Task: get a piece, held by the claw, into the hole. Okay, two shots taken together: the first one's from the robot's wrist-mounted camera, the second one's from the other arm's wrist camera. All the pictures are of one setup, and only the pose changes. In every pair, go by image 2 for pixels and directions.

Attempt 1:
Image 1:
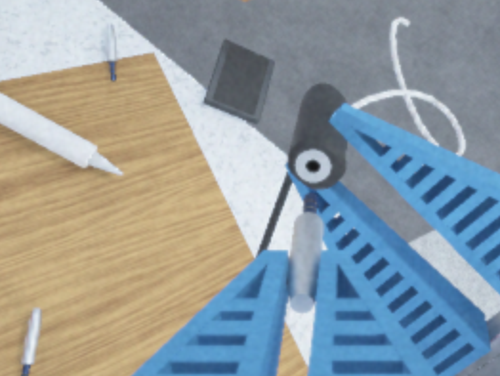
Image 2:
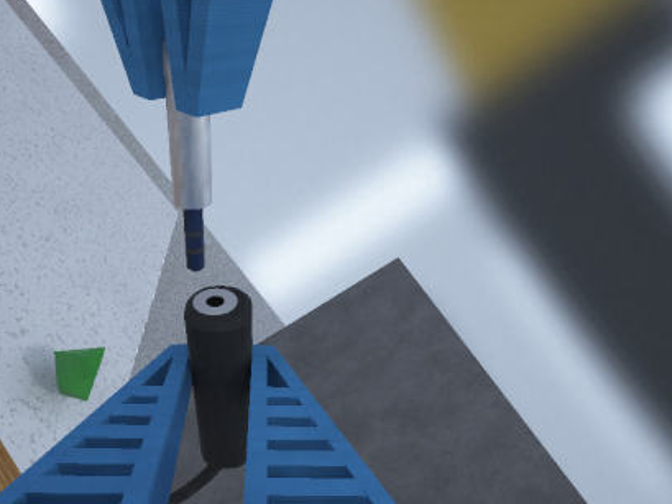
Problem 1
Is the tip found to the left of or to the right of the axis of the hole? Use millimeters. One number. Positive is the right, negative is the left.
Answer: -3
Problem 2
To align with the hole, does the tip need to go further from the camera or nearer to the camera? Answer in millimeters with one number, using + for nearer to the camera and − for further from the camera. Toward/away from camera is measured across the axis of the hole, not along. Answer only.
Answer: -2

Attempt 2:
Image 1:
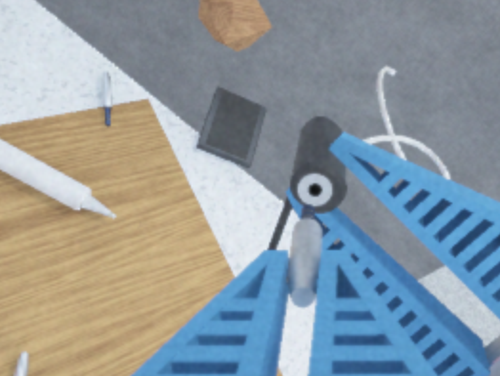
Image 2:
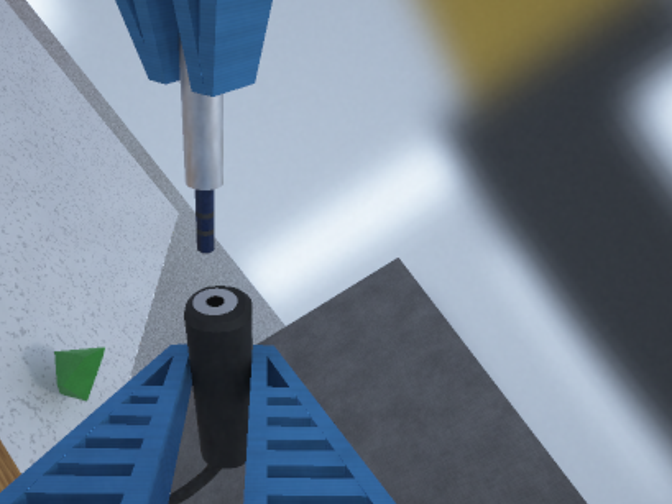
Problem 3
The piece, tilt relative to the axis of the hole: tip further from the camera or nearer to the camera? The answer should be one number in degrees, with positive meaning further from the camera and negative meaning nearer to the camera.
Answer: 0
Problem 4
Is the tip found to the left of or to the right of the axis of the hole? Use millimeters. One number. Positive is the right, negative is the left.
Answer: -1
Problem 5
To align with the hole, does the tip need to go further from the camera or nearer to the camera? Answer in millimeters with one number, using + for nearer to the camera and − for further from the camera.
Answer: 1
